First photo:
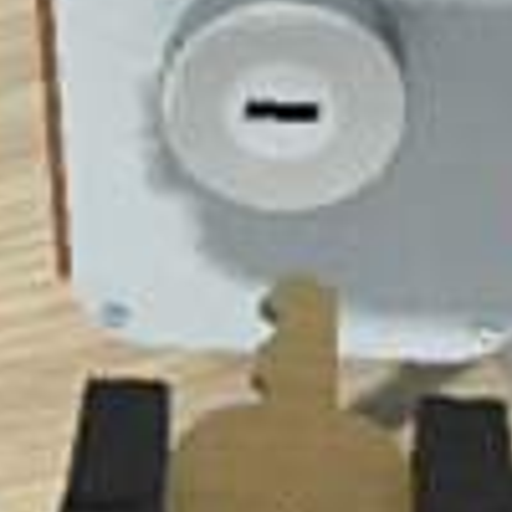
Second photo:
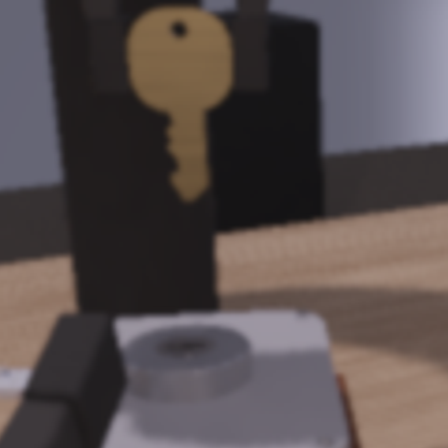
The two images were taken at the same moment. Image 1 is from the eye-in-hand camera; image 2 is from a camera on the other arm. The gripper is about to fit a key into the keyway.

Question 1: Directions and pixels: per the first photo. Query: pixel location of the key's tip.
(297, 281)

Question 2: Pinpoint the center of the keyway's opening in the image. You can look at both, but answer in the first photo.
(281, 111)

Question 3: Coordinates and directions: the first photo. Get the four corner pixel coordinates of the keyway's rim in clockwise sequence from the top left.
(244, 99), (319, 102), (318, 123), (244, 120)

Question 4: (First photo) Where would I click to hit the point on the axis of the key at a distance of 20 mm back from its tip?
(292, 413)

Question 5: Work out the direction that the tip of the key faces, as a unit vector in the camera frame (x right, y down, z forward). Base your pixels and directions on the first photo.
[0.10, -0.65, 0.75]

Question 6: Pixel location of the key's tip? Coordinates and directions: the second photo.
(189, 197)

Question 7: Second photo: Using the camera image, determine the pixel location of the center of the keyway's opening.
(185, 346)

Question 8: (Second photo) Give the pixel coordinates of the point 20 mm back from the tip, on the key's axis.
(184, 111)

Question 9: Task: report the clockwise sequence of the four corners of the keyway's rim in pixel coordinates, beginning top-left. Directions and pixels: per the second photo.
(166, 345), (205, 343), (204, 347), (165, 349)

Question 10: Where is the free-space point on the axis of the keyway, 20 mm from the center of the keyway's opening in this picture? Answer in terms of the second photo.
(179, 267)

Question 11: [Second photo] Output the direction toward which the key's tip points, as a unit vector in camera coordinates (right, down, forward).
[0.00, 0.94, 0.33]

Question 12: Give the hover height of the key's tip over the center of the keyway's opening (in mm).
36.0

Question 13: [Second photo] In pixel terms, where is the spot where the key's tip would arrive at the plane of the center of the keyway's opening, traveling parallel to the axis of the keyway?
(199, 342)

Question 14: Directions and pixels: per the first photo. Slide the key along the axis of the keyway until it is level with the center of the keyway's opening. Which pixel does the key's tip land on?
(308, 95)

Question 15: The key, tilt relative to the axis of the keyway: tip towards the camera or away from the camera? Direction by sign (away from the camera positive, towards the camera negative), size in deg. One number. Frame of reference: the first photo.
-0.2

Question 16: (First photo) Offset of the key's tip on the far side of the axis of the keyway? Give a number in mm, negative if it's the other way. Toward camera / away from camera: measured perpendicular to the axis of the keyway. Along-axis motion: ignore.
-2.4

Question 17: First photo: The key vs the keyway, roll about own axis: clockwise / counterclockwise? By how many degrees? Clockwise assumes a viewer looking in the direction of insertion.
0.5° clockwise

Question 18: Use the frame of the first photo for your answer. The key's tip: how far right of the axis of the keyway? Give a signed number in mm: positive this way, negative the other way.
+3.1

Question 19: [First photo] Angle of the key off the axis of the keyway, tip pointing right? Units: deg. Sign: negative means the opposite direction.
-0.4
